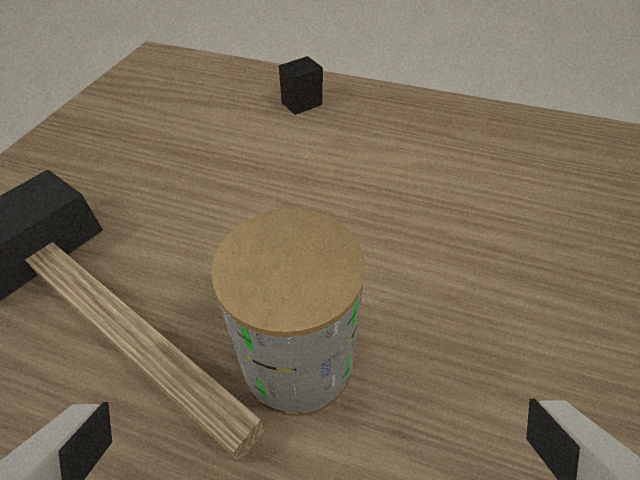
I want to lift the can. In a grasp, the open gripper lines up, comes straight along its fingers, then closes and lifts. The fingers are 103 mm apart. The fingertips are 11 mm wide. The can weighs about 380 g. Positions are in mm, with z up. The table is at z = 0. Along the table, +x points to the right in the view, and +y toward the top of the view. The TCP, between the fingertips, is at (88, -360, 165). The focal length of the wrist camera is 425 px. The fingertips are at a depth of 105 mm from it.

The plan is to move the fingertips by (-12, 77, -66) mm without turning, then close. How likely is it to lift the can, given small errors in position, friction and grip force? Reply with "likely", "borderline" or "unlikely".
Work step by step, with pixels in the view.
Open fingertips: (188, 299) and (401, 297)
Their height above the table: 100 mm
Way in: clear.
The fingers overlap it by 23 mm from their tips.
Width at the pads: 69 mm
Once gripped, the pads press on it about 15° from head-on.
Weight: about 380 g
Center of mass: (294, 319)
The pads can hold that.
Answer: likely

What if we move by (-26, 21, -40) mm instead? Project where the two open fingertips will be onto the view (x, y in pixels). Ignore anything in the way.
(99, 395) and (392, 392)

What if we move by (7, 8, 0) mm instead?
(149, 388) and (544, 385)
